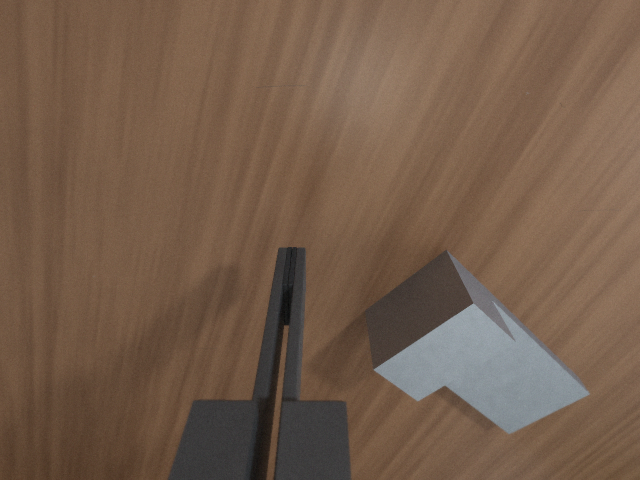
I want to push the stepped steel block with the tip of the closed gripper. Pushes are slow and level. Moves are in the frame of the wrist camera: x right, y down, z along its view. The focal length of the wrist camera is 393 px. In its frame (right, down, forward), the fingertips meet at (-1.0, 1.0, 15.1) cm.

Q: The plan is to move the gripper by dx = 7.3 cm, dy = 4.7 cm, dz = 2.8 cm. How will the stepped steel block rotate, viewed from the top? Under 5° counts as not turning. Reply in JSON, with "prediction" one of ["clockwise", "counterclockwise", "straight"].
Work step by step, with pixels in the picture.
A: The push goes from (292, 266) to (456, 365).
In the picture, it goes mostly right.
The center of mass is at (466, 347). Projected to the push's height, it's at (481, 382).
The push's line passes through the center of mass.
Pushing right, through the center of mass, slides it with almost no turn.
Answer: {"prediction": "straight"}

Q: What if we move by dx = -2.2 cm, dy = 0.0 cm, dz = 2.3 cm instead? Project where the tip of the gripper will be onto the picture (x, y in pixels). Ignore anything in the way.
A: (245, 262)

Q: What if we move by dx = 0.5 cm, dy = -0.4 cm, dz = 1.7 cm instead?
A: (307, 253)
